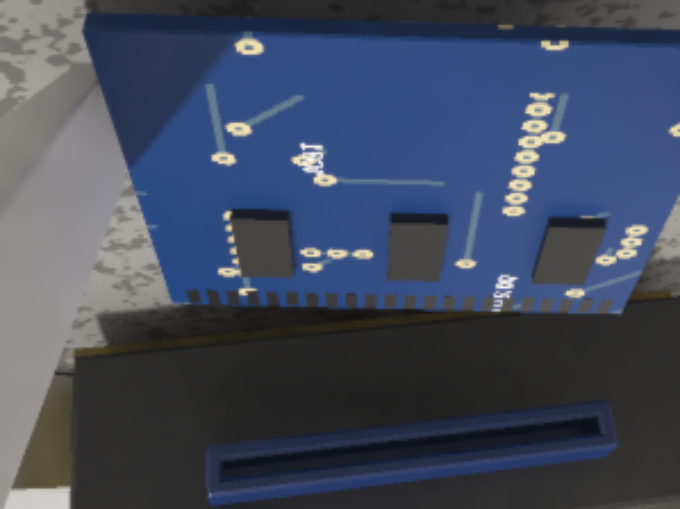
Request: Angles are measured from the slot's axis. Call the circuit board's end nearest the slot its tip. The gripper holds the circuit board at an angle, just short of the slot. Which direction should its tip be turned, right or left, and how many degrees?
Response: Left, 4 degrees
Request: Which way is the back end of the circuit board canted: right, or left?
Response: It's canted left.
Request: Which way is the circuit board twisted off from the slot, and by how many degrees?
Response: Clockwise, 8°
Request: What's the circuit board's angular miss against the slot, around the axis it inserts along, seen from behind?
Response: 8 degrees clockwise
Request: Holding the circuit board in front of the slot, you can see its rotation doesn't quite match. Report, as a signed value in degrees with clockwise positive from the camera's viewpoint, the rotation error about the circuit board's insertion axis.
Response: +8 degrees
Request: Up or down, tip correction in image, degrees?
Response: Up 5°
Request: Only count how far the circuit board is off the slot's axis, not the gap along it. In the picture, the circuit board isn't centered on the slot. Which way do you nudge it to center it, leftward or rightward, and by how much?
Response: Rightward, 5.3 mm
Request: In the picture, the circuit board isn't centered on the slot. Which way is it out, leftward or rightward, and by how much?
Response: Leftward, 5.3 mm
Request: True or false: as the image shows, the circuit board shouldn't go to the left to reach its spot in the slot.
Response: True
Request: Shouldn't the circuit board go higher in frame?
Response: No
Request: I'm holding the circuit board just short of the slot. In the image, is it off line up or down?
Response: up
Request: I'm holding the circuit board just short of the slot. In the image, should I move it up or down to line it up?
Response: down
